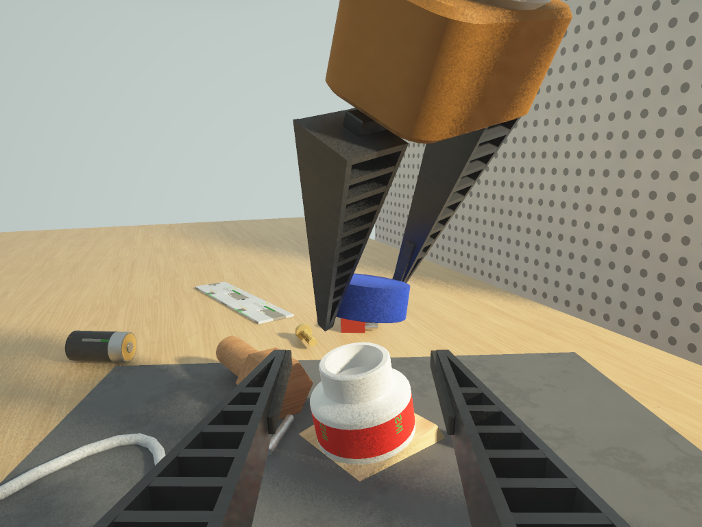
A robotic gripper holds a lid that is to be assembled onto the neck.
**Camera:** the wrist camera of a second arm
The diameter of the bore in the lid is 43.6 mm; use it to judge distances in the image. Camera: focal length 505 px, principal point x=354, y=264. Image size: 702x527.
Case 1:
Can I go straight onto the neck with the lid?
No. Tilt the lid's tail end 16.5° to the left and 11.9° toward the viewer, pivoting on its leading end. Move the lid 9.1 mm to the left and 11.1 mm away from the viewer. Then slide it straight on.
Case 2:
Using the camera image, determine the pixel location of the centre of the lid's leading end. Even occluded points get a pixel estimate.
x=362, y=312
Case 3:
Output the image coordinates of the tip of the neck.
x=353, y=359
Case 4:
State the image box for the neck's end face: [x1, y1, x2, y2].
[319, 342, 388, 378]
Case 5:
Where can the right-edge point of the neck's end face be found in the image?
x=387, y=353
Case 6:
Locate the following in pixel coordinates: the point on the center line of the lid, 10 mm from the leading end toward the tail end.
x=364, y=294
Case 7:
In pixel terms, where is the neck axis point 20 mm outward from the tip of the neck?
x=348, y=329
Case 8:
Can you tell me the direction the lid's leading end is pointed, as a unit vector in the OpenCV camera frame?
[-0.12, 0.99, 0.11]
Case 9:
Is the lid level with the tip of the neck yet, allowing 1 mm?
no
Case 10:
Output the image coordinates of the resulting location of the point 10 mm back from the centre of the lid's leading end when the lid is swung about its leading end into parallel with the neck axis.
x=359, y=295
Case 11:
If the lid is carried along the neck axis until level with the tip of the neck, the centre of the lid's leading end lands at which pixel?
x=371, y=366
